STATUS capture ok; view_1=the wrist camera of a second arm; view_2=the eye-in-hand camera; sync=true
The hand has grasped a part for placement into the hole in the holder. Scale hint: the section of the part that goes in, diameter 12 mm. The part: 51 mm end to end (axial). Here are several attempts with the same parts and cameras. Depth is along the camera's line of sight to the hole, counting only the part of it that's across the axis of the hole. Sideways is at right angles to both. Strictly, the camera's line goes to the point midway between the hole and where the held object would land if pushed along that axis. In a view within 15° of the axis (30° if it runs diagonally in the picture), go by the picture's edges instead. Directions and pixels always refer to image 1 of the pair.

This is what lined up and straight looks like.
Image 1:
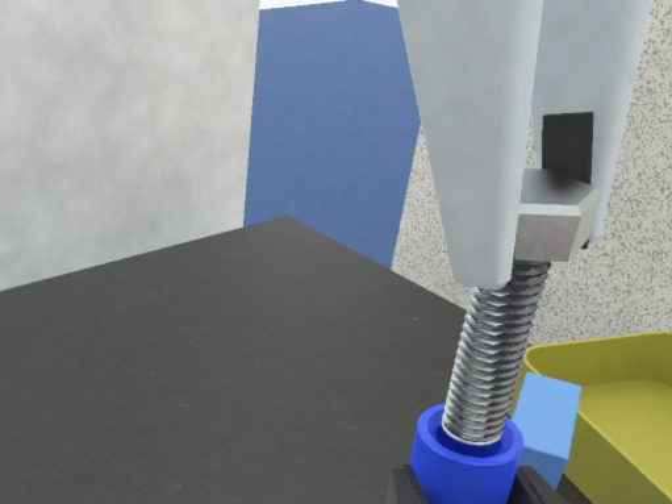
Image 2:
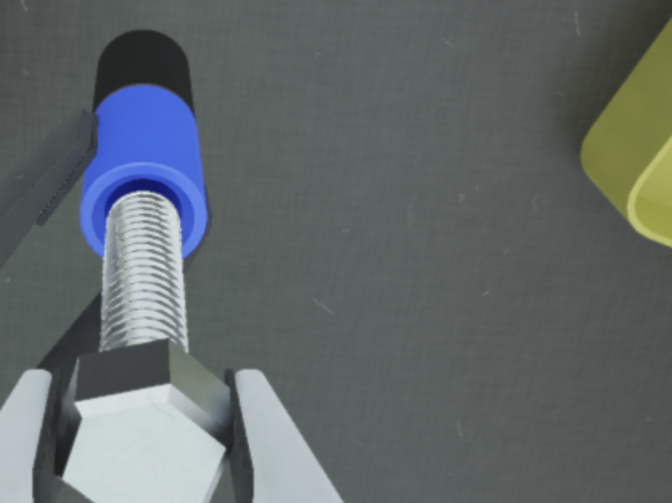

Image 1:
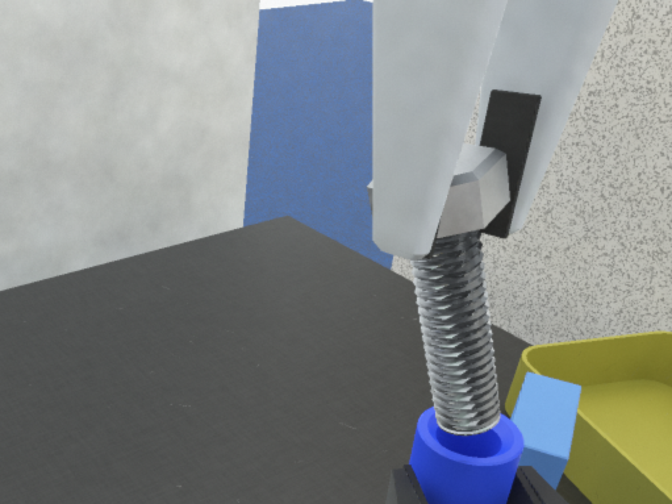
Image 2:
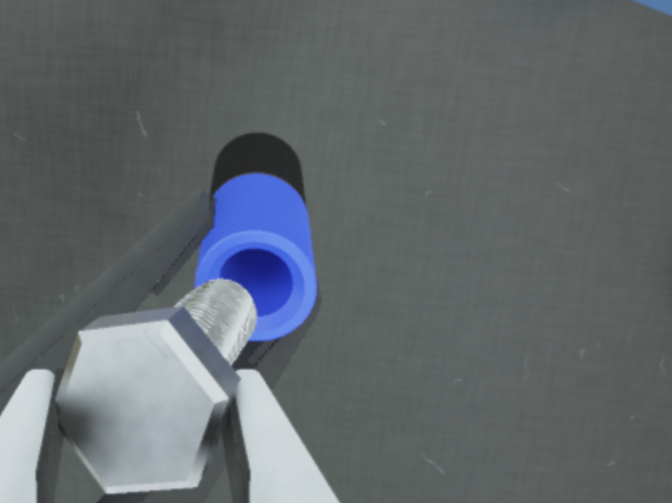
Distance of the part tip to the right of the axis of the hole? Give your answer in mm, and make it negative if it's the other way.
-0.9
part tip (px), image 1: [468, 419]
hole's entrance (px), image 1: [470, 431]
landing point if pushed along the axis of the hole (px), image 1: [461, 445]
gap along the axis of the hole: 6.7 mm

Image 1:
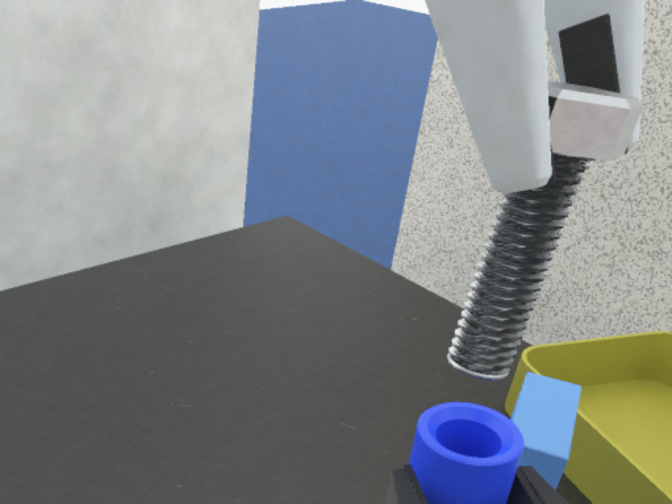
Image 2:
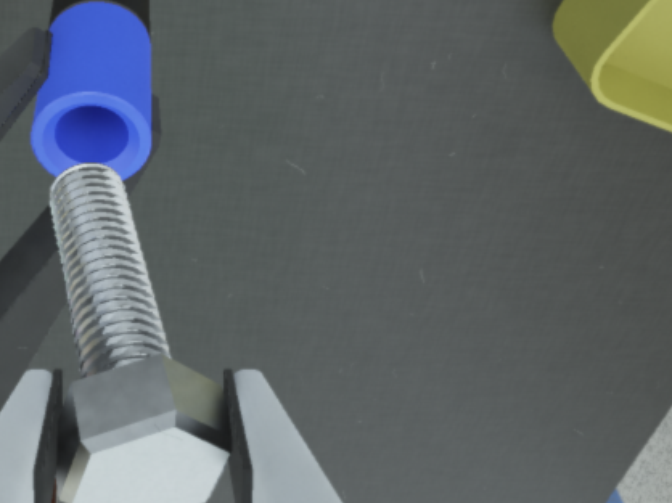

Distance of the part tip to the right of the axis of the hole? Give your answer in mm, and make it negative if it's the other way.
-1.8
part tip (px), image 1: [476, 366]
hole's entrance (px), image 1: [470, 431]
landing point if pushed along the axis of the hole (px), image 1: [461, 426]
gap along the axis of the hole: 14.7 mm
